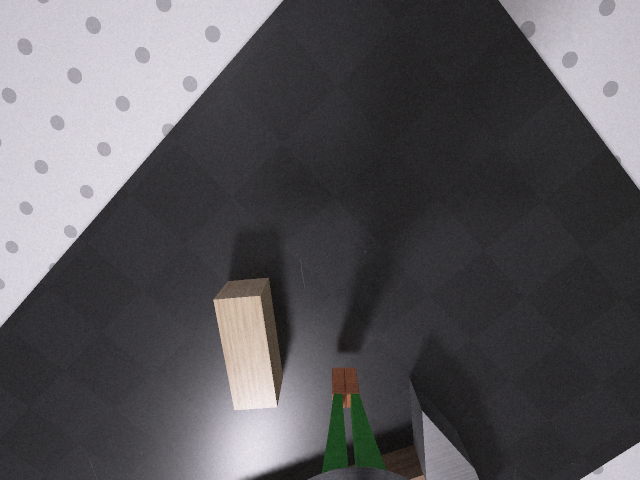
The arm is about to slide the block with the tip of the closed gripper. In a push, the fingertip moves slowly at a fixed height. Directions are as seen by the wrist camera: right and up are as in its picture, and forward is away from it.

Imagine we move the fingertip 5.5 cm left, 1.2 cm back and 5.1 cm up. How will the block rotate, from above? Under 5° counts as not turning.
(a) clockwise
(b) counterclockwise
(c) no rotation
b

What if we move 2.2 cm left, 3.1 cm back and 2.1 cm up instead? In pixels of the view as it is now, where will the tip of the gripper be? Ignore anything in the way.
(301, 354)

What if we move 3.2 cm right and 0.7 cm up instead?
(402, 362)

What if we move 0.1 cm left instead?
(341, 373)
